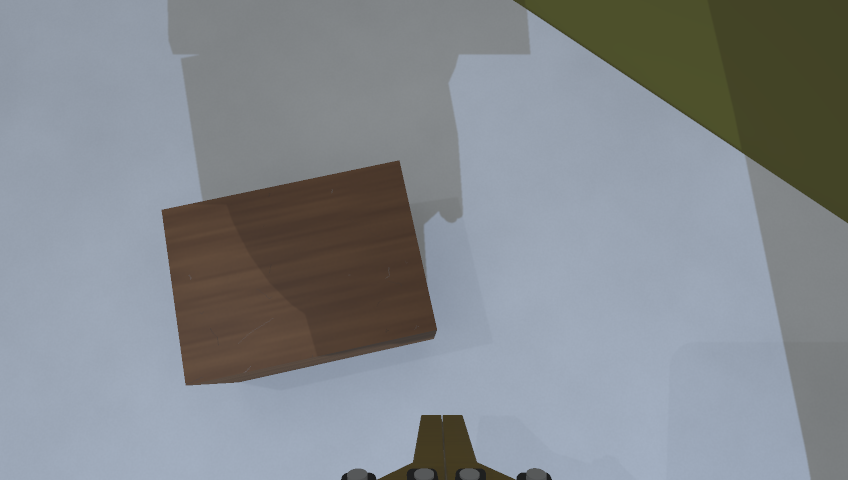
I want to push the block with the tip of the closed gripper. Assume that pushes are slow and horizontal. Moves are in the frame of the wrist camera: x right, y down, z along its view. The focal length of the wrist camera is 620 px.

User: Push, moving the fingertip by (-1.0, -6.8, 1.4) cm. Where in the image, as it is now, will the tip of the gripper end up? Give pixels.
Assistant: (408, 208)

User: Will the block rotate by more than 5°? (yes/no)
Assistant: yes

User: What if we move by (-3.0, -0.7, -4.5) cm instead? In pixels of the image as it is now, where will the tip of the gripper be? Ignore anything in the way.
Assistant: (305, 479)

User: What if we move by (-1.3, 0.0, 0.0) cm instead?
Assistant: (395, 443)

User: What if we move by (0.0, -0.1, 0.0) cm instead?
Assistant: (441, 440)

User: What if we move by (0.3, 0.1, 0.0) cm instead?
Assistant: (451, 446)
